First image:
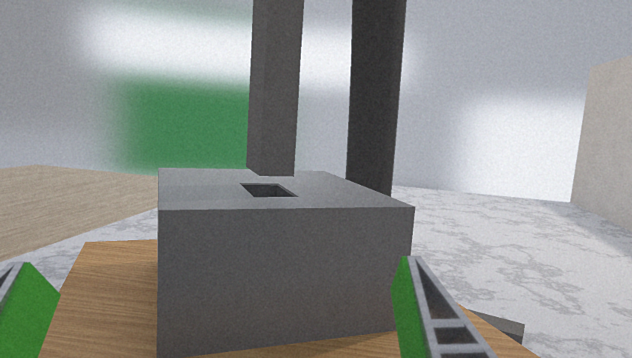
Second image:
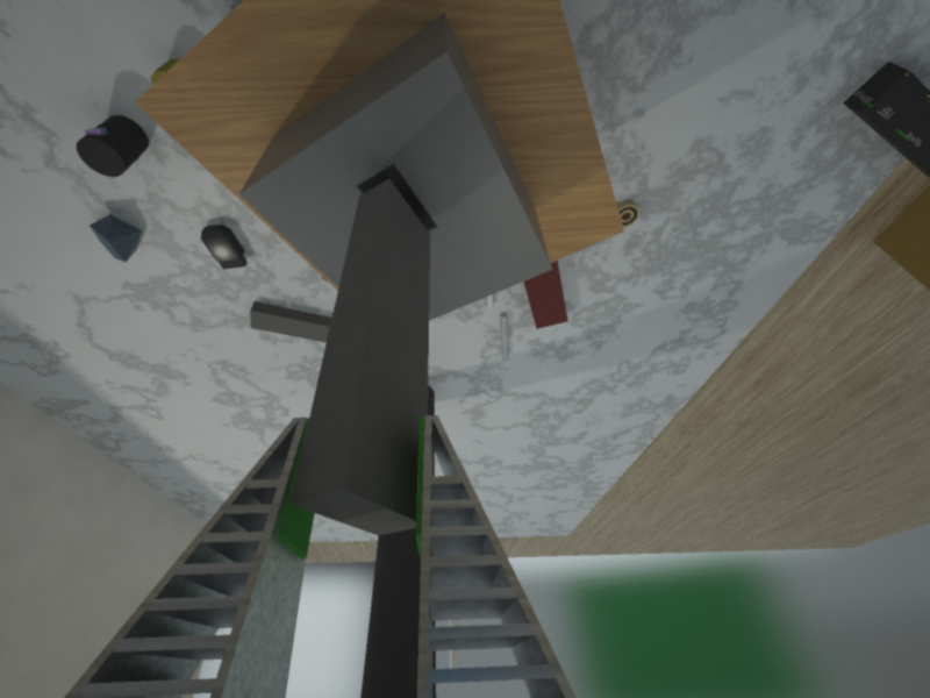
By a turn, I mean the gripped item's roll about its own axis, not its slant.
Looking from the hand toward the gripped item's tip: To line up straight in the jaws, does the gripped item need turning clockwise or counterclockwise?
Clockwise

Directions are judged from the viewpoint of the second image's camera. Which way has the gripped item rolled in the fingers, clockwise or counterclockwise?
Counterclockwise

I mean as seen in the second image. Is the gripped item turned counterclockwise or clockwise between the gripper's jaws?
Counterclockwise

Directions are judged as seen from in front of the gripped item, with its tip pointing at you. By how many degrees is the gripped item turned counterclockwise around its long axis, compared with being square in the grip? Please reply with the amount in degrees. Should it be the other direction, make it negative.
-31
